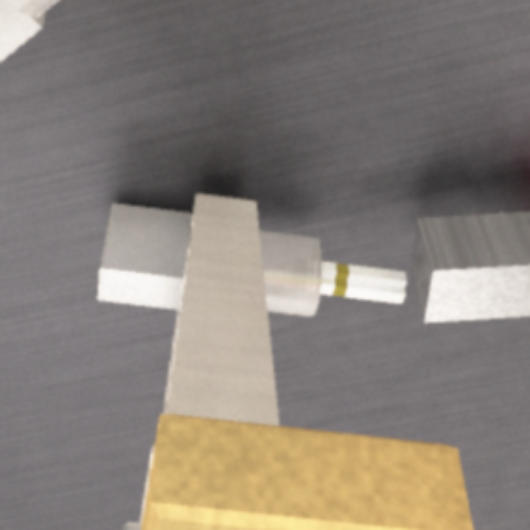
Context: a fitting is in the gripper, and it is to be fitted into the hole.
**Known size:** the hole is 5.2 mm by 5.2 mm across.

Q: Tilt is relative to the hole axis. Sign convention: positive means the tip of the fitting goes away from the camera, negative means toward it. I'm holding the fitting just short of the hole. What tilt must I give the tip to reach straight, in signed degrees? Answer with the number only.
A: -5
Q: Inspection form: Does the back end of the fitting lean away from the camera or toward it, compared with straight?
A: The back end leans 5° toward the camera.
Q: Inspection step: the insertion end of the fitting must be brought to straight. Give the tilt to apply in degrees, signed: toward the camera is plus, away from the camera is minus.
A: 5°
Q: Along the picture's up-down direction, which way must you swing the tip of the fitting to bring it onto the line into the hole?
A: Upward
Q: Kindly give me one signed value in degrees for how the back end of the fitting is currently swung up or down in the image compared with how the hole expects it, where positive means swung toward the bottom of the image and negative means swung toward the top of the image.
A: -10°
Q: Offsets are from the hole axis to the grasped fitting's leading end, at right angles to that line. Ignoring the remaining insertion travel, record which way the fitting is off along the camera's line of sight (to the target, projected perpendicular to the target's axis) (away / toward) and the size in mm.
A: Away, 2.3 mm
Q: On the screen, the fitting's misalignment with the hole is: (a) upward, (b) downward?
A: (b) downward
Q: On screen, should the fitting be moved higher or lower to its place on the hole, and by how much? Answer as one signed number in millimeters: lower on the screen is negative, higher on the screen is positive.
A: +2.3 mm
